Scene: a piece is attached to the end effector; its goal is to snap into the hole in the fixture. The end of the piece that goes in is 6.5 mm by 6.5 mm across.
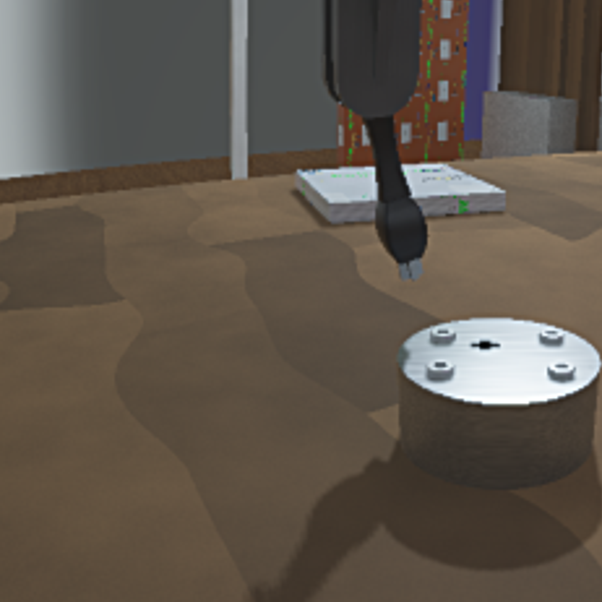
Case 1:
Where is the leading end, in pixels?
(412, 276)

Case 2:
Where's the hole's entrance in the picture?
(485, 345)

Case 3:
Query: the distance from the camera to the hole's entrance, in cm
19.4 cm

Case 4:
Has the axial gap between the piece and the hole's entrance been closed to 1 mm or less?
No

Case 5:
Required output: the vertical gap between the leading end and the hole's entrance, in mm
11.7 mm

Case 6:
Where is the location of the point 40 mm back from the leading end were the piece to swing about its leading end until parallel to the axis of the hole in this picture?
(413, 134)

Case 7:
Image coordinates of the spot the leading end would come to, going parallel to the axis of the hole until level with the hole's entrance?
(412, 315)

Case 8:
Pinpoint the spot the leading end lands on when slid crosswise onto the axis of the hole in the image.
(486, 303)

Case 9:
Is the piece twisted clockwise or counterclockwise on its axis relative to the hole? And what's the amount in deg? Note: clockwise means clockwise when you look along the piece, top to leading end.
Hard to tell from this view: probably between 7° clockwise and 46° counterclockwise. I'd look again from closer, or from another side.

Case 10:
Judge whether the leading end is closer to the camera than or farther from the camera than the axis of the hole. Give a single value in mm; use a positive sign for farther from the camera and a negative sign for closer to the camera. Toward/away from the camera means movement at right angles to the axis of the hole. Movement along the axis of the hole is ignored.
21.1

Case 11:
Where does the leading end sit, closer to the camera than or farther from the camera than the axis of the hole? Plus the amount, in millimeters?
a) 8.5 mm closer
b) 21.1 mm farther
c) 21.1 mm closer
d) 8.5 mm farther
b

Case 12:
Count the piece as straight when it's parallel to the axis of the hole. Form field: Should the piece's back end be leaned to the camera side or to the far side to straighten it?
The back end should be leaned 8° to the far side.

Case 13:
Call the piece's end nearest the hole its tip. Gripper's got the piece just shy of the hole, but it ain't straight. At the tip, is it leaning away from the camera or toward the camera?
Away

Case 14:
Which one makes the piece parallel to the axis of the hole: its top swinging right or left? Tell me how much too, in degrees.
Right, 11°

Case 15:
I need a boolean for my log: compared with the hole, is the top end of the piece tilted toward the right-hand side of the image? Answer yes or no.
no

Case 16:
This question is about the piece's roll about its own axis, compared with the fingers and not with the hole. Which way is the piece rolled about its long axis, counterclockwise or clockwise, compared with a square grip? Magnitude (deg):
Can't tell exactly from this view: somewhere between 19° clockwise and 34° counterclockwise. A closer look or another angle would help.

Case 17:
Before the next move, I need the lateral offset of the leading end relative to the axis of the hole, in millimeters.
29.1 mm
